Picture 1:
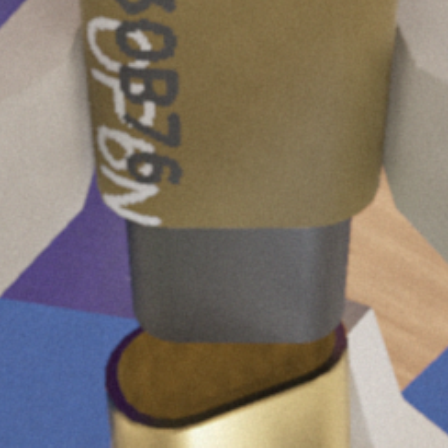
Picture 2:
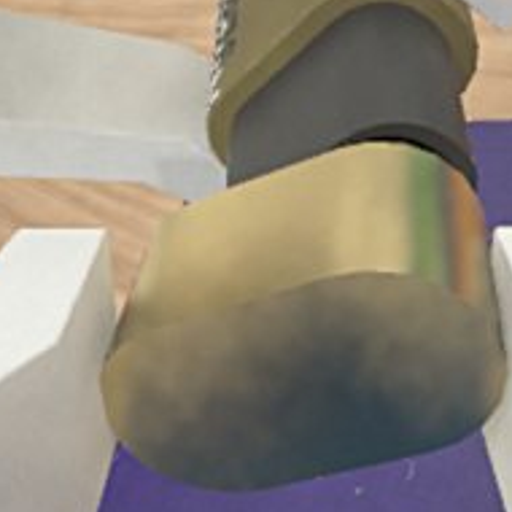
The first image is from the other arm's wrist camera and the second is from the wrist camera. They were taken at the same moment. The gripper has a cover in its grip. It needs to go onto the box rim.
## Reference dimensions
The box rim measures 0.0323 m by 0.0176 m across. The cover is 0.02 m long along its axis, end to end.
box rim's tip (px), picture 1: (238, 293)
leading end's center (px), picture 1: (229, 347)
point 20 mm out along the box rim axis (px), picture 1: (238, 386)
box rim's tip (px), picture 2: (343, 224)
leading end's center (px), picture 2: (309, 258)
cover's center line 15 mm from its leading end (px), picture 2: (297, 358)
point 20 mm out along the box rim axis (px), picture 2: (351, 371)
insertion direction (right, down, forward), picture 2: [0.02, -0.72, 0.69]
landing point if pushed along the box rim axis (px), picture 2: (308, 214)
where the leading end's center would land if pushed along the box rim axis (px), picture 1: (228, 314)
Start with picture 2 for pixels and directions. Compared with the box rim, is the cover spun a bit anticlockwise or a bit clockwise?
clockwise
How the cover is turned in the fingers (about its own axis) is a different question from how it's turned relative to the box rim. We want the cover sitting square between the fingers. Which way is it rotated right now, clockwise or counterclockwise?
Right now it's rotated counterclockwise, by 25°.
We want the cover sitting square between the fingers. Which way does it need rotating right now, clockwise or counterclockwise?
It needs rotating clockwise, by 25°.
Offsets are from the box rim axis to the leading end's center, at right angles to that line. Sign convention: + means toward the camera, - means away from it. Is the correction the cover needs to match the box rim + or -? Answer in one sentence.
The correction is -.
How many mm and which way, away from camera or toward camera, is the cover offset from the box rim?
1.8 mm toward the camera.
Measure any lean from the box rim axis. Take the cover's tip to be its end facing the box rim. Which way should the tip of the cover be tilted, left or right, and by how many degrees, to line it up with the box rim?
Left, 5 degrees
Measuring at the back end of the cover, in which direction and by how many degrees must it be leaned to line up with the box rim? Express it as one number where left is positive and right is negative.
-5°
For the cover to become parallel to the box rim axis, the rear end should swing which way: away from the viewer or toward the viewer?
away
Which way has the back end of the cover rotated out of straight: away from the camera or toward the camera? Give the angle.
Toward the camera, 9°
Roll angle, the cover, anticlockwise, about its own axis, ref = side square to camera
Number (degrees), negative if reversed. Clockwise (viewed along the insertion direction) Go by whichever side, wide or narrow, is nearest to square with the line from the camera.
31
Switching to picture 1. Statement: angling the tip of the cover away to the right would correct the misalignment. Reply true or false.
true
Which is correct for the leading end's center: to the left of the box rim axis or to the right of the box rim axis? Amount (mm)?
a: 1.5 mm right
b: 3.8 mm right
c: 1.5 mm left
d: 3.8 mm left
c
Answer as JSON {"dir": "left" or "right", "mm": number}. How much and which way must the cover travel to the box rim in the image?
{"dir": "right", "mm": 1.5}
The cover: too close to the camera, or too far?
Too close
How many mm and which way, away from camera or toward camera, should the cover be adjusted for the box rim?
3.9 mm away from the camera.
